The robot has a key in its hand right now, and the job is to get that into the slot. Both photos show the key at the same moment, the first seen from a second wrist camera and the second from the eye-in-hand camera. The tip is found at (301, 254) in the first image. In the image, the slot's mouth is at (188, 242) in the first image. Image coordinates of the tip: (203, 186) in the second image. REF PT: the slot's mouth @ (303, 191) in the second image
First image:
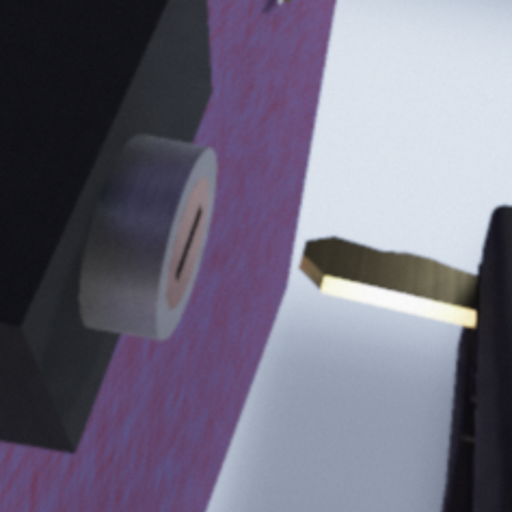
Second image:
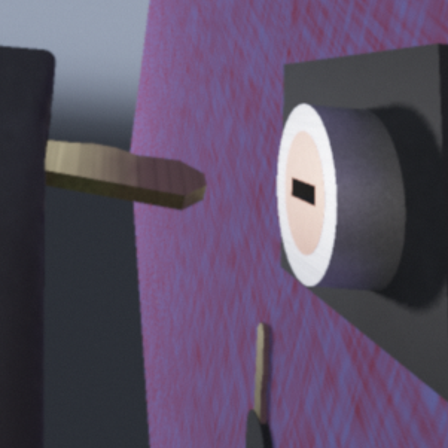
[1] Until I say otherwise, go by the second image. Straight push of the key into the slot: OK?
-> No. Tilt the key's rear end 5° toward the bottom of the picture, pivoting on its tip. Twist it 26° anticlockwise, as seen from its rear end. Shift the key 0.9 mm toward the viewer. Then slide it straight in.
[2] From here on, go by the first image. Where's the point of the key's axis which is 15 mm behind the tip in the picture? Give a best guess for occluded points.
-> (432, 284)
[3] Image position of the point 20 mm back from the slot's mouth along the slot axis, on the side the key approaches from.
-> (368, 275)
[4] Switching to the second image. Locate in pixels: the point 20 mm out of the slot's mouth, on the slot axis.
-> (144, 177)
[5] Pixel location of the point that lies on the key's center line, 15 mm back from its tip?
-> (86, 165)
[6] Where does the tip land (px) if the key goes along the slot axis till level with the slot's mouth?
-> (301, 194)
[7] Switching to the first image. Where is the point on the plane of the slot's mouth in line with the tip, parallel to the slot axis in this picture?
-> (190, 233)
